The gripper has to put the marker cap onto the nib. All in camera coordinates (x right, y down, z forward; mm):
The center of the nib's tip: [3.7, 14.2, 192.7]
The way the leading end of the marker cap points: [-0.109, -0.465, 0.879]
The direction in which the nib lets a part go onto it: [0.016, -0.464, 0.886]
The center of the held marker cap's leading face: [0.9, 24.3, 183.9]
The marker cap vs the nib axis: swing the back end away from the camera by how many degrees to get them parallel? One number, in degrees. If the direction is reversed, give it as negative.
0

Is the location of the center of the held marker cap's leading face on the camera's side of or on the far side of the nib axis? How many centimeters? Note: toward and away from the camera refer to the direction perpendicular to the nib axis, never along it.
Far side, 0.49 cm

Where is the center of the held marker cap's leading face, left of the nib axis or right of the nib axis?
Left

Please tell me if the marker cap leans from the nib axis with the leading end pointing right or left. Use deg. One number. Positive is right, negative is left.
-7
